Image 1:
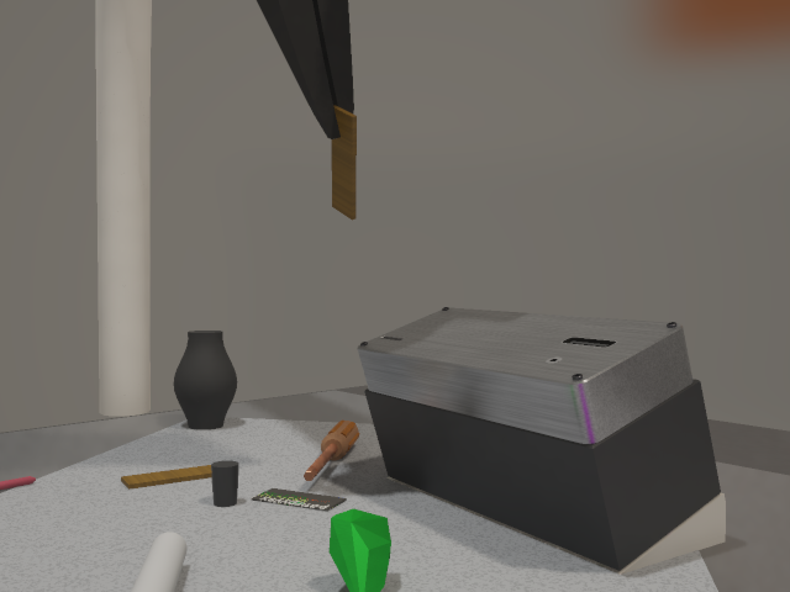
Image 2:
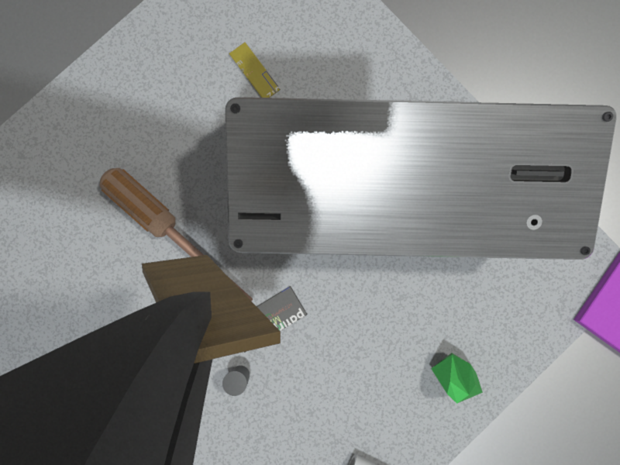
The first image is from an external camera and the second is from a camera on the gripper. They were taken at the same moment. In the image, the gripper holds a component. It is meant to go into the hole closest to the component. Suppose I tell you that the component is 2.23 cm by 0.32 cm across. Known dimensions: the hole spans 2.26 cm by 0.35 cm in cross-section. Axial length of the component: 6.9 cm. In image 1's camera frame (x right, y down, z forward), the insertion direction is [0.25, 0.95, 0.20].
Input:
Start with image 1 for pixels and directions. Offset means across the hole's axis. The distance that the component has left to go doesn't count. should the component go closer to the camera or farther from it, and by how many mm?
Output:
closer to the camera, 16.6 mm
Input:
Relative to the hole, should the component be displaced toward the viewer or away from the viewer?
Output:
Toward the viewer
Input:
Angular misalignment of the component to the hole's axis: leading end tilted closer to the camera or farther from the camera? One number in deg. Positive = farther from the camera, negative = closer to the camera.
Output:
24
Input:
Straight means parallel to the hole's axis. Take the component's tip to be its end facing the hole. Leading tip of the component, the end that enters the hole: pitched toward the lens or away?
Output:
Away
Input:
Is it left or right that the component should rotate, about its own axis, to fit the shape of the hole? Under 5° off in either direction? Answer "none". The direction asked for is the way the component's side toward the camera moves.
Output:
none
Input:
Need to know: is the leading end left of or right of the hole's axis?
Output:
left
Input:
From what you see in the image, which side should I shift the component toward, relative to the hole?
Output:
The right
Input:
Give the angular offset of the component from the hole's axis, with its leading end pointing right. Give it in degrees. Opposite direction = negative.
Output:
-13
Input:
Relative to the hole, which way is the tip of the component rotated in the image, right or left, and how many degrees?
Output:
Left, 13 degrees
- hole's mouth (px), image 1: [391, 338]
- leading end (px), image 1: [344, 213]
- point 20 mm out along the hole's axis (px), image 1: [384, 309]
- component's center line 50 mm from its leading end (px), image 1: [343, 140]
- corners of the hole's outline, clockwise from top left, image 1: [380, 337], [384, 336], [403, 338], [399, 340]
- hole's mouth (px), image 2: [259, 216]
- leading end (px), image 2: [175, 263]
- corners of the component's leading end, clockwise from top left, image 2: [141, 263], [206, 254], [207, 262], [142, 272]
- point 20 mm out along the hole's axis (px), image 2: [254, 225]
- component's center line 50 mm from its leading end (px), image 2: [212, 316]
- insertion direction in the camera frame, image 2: [0.00, -0.24, 0.97]
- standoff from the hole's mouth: 84.9 mm
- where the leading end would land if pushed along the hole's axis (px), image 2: [223, 214]
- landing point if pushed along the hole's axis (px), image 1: [377, 335]
